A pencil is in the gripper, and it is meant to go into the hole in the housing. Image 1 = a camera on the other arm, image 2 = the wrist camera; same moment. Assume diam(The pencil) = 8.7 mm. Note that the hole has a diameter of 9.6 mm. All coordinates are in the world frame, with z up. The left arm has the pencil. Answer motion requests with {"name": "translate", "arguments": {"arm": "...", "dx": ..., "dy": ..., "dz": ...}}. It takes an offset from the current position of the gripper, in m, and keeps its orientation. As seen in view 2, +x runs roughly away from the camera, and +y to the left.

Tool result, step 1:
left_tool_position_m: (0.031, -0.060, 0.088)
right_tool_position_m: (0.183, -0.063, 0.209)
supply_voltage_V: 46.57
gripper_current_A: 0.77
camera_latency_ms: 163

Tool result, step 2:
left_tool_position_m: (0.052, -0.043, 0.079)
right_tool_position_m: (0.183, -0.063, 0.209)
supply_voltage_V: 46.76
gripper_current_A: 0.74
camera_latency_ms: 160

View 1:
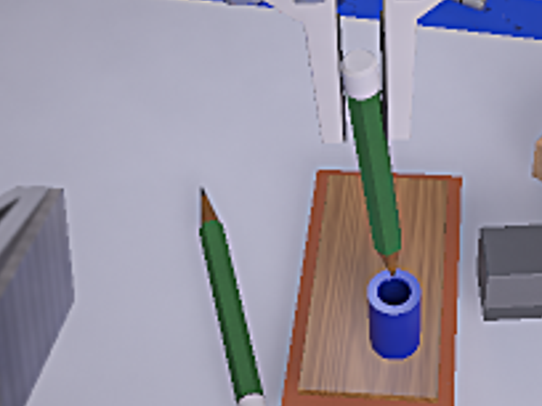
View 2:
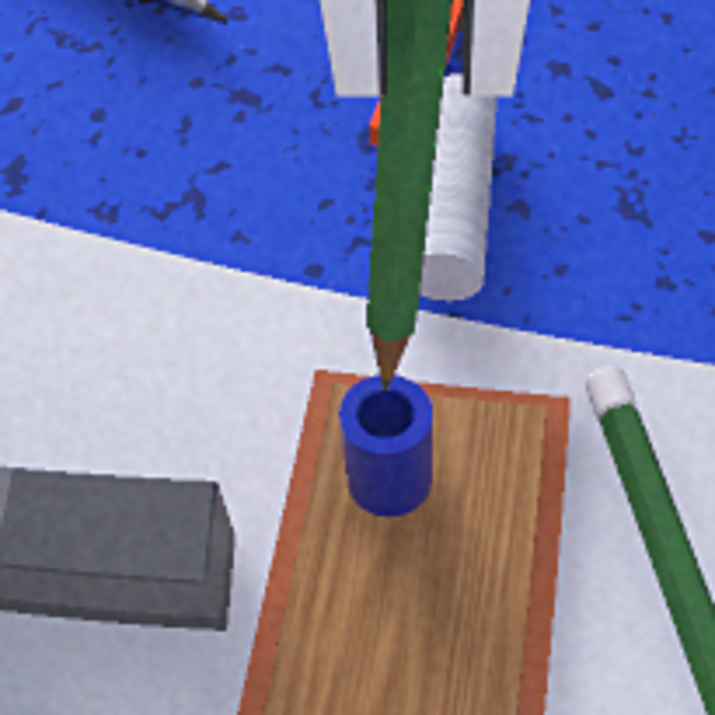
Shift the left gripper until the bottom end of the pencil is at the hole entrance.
{"name": "translate", "arguments": {"arm": "left", "dx": 0.000, "dy": 0.000, "dz": -0.008}}
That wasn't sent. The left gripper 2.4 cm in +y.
{"name": "translate", "arguments": {"arm": "left", "dx": 0.000, "dy": 0.024, "dz": 0.000}}
